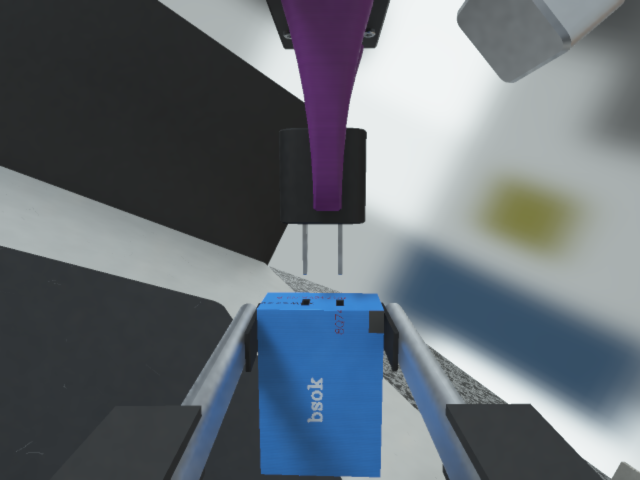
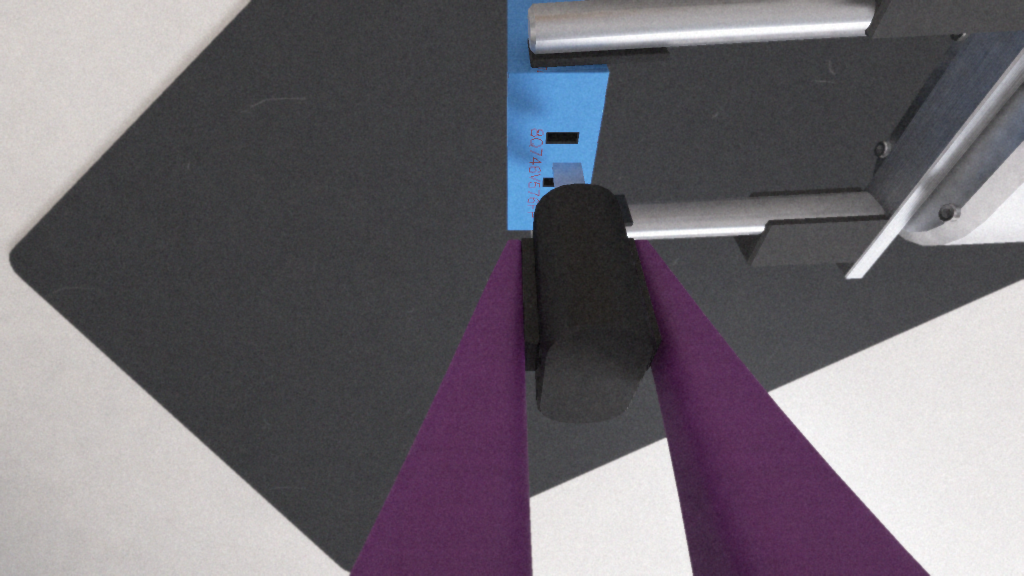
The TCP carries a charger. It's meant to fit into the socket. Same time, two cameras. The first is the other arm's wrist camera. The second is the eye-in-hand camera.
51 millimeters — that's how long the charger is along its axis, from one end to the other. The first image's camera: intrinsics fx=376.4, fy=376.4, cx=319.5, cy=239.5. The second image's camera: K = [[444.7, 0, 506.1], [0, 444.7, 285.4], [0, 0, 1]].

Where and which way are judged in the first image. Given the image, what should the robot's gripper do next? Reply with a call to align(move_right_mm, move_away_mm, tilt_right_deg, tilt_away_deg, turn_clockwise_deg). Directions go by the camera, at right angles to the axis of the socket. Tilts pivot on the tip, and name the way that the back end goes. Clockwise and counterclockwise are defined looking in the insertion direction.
align(0.0, 0.0, 0, 0, 0)
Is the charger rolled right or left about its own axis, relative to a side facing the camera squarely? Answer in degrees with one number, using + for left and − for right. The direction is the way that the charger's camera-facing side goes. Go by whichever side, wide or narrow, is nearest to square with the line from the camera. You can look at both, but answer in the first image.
+2
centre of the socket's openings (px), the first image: [322, 302]
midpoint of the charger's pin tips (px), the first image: [322, 273]
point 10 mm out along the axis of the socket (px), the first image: [322, 276]
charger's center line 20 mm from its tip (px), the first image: [322, 219]
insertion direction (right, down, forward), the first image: [0.00, 0.99, 0.14]
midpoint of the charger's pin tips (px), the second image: [563, 188]
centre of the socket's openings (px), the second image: [559, 161]
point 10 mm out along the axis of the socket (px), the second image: [563, 185]
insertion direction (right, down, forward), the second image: [0.00, -0.75, 0.66]
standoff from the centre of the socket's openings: 11.1 mm
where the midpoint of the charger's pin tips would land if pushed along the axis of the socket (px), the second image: [559, 161]
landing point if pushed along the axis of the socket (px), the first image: [322, 302]
